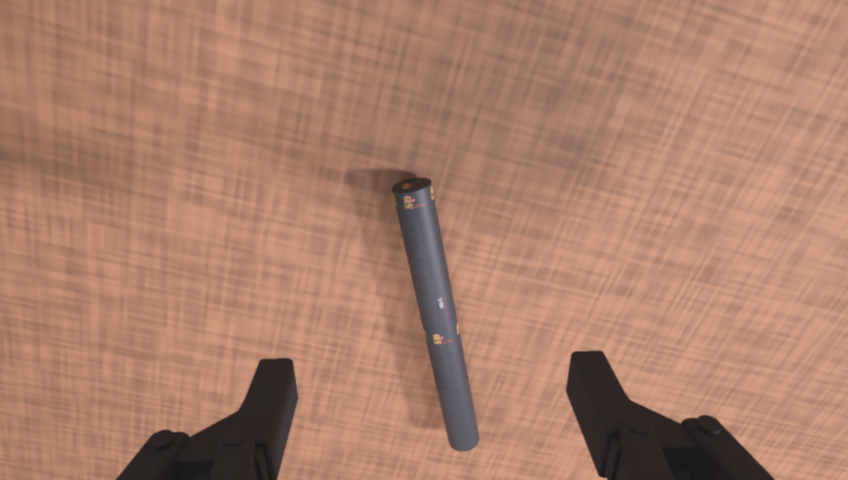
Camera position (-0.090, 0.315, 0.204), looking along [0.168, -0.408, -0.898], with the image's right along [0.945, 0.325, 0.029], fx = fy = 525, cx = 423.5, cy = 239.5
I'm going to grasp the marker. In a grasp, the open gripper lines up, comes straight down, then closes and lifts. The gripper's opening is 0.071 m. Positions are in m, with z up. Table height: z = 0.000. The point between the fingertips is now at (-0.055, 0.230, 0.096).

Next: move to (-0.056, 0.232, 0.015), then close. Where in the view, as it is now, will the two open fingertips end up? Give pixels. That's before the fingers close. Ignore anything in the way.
(333, 234) and (511, 231)

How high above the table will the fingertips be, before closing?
0.015 m

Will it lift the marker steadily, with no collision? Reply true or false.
false

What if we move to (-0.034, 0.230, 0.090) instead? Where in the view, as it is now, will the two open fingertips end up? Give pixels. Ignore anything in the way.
(375, 382) and (630, 375)

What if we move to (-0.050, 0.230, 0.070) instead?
(326, 325) and (558, 319)
